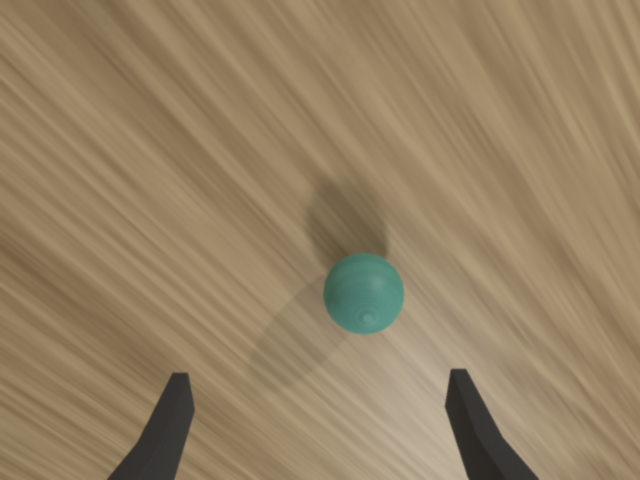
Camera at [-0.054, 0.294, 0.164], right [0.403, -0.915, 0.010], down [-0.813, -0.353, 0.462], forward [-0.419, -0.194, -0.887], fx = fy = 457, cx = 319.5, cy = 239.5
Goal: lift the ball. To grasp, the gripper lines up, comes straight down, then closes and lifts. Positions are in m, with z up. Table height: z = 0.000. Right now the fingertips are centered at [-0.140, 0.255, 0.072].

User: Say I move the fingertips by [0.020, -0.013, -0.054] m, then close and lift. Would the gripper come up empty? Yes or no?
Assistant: Yes

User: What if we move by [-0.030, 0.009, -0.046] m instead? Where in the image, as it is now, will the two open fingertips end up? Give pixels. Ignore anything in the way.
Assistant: [175, 347] and [356, 345]

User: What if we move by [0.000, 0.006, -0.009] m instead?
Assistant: [178, 363] and [421, 360]

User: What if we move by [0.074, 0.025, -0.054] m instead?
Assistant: [225, 66] and [457, 64]

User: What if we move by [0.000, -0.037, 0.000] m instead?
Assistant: [315, 428] and [556, 425]
